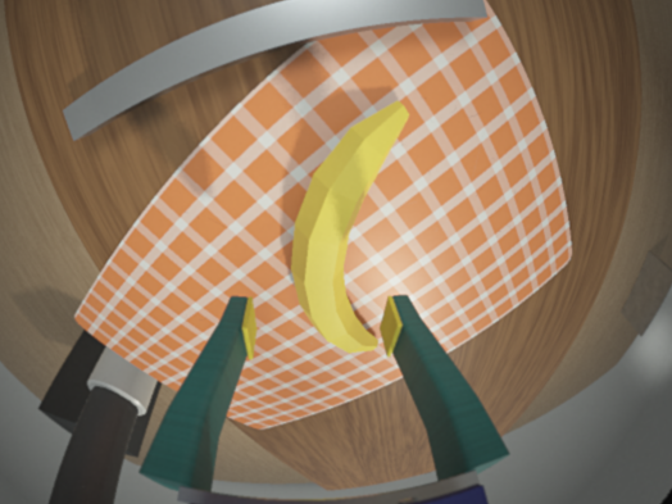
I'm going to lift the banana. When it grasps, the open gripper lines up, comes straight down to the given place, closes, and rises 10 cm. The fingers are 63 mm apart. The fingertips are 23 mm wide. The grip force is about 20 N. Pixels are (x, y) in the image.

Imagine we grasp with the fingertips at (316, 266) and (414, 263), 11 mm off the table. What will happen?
A finger hits the banana on the way in.
